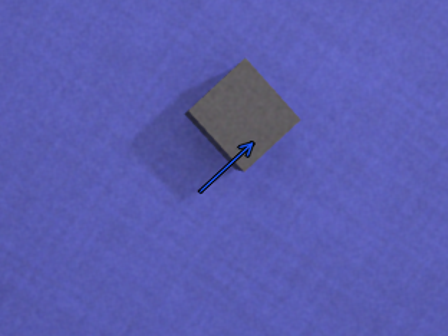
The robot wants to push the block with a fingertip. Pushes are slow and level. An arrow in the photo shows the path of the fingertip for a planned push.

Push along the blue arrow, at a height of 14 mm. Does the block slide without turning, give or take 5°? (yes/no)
no
